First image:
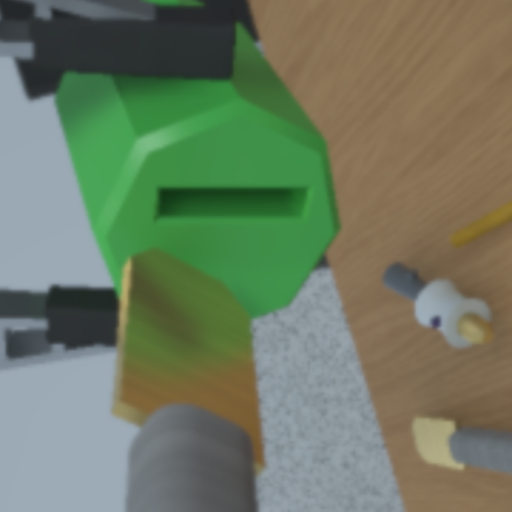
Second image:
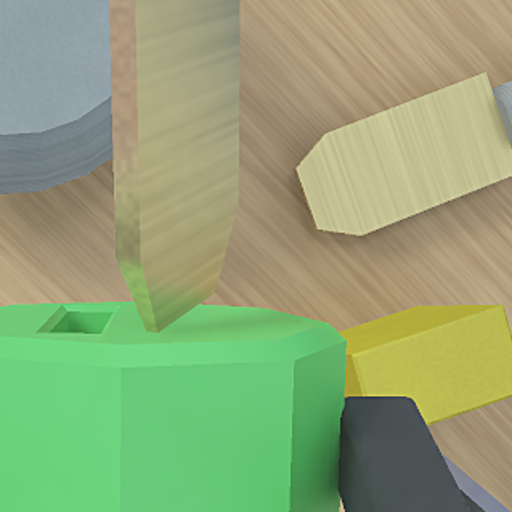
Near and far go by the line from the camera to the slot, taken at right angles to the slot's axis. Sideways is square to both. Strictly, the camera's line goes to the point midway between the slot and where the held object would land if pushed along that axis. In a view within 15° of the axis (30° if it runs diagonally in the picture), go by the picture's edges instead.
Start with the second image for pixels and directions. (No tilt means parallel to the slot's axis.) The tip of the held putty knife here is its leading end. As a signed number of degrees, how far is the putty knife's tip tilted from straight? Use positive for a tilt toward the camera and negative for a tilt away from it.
-12°
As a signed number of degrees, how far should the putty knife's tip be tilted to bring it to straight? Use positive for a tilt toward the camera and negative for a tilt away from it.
+12°
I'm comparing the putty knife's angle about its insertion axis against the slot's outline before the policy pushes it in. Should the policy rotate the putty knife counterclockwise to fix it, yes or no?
Yes.
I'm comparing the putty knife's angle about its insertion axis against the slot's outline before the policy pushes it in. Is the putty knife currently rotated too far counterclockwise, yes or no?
No.
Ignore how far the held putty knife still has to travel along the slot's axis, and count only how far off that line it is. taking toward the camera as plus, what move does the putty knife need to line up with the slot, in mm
-7.2 mm
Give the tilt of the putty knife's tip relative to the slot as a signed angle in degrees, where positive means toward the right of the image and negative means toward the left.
+2°
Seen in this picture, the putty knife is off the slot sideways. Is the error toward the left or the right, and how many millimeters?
Toward the right, 9.8 mm
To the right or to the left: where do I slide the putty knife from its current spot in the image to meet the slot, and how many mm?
To the left, 9.8 mm
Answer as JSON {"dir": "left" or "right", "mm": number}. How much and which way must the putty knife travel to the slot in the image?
{"dir": "left", "mm": 9.8}
